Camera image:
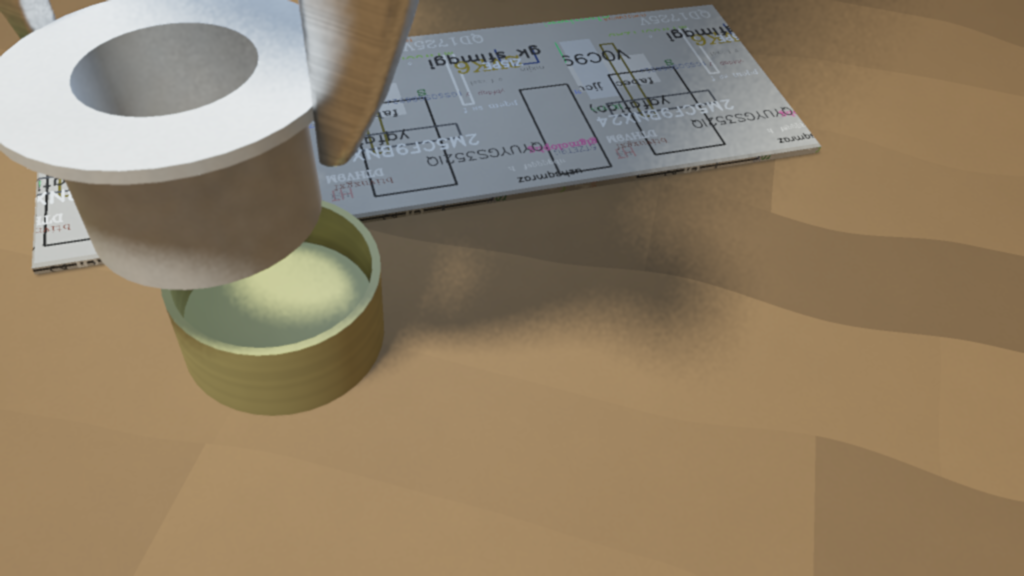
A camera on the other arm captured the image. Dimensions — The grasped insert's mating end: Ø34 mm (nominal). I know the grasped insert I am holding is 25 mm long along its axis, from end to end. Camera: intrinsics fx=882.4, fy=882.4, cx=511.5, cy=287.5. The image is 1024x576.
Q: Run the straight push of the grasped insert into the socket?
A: No. Tilt the grasped insert's tail end 6° nearer to the camera, pivoting on its leading end. Shift the grasped insert 7.6 mm to the right and 3.0 mm further from the camera. Then push it straight in.
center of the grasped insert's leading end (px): (209, 211)
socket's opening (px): (272, 268)
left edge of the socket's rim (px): (170, 289)
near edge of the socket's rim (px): (291, 344)
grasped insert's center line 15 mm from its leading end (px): (184, 129)
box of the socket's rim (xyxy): [169, 200, 371, 347]
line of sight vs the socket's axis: 42°
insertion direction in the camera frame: [-0.07, 0.65, 0.76]
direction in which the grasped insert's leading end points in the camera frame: [-0.01, 0.71, 0.70]
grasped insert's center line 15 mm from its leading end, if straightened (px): (189, 135)
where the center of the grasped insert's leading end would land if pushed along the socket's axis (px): (230, 290)
